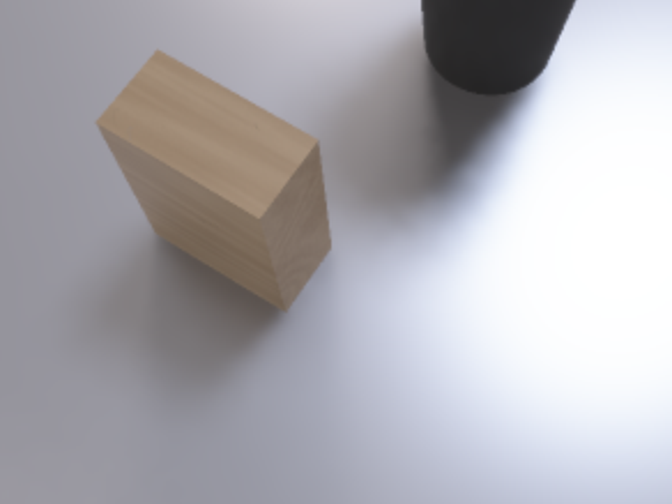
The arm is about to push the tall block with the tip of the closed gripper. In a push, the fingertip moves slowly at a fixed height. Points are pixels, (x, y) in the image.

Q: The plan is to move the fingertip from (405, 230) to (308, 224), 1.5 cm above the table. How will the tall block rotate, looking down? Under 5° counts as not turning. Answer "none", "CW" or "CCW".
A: none
